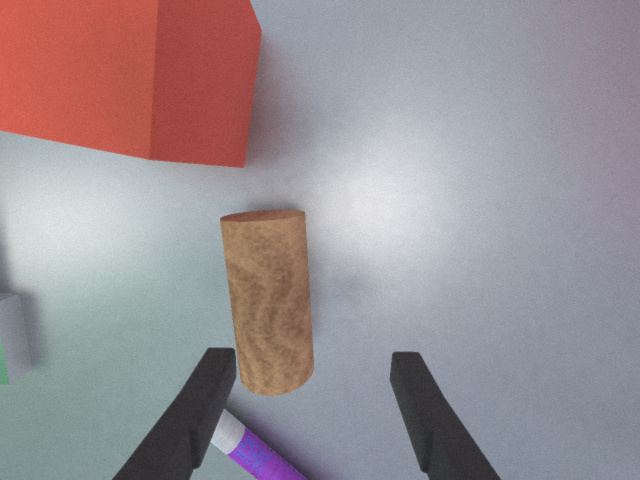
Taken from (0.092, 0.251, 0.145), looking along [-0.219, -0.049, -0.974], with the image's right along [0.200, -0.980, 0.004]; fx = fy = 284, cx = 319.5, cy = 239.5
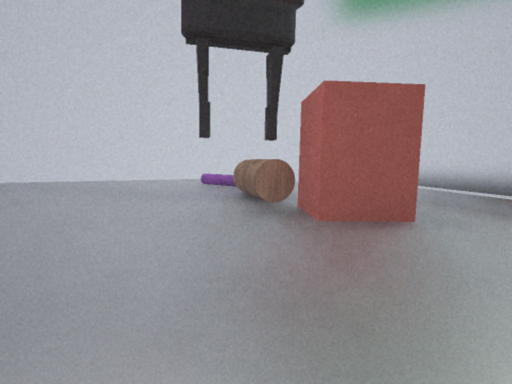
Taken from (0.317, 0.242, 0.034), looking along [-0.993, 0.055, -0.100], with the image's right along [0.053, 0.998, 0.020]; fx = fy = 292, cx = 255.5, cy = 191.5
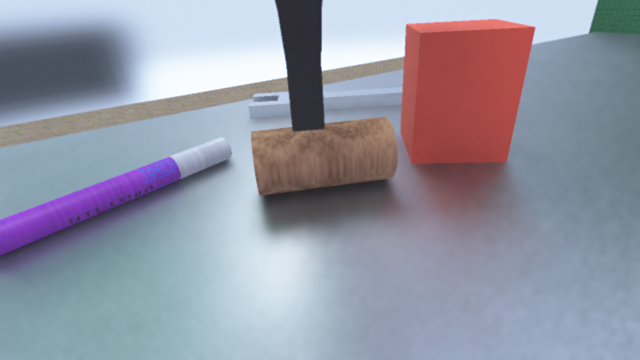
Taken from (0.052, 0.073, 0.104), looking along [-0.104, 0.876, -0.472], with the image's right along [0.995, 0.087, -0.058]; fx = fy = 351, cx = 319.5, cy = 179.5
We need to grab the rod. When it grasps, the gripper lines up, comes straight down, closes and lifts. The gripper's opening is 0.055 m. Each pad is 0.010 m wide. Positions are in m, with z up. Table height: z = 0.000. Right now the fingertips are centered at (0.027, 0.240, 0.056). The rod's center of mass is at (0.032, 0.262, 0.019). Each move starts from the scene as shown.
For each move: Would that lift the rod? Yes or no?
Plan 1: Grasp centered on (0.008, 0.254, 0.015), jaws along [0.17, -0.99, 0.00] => Yes
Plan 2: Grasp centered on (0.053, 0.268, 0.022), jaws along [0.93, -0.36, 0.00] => No
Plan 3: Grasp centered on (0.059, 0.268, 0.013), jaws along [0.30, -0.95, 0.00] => Yes
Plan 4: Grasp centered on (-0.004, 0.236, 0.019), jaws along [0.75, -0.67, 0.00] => No
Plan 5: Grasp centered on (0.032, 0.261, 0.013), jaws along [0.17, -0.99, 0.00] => Yes
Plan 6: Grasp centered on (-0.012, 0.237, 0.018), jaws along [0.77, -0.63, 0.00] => No
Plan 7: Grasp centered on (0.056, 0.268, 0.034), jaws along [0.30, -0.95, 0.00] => No
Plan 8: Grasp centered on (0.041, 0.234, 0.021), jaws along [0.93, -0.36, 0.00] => No
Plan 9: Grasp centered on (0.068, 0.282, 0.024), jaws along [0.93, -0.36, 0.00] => No
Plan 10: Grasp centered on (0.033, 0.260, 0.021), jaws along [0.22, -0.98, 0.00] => Yes
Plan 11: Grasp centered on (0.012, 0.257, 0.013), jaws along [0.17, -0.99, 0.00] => Yes
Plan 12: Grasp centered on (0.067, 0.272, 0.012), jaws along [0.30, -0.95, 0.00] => Yes
